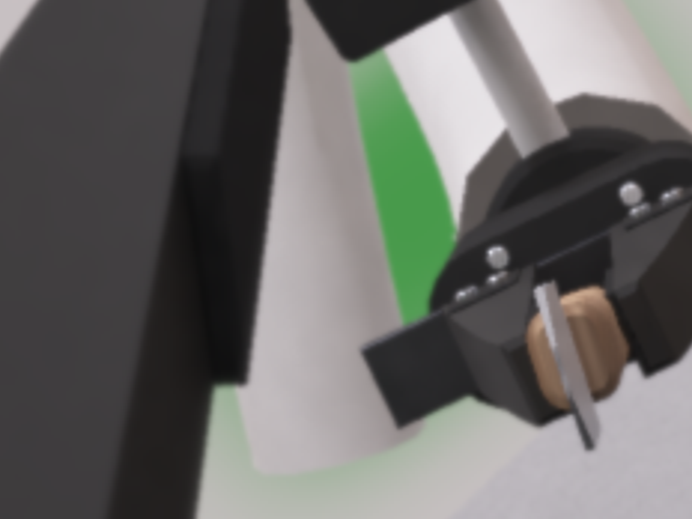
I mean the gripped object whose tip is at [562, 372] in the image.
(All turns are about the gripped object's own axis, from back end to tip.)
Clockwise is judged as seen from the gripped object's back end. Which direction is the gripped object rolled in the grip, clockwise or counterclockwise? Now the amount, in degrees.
7.6 degrees counterclockwise

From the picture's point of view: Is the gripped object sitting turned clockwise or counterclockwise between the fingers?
Clockwise

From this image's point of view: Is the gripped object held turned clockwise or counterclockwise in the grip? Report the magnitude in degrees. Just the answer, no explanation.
7.6 degrees clockwise
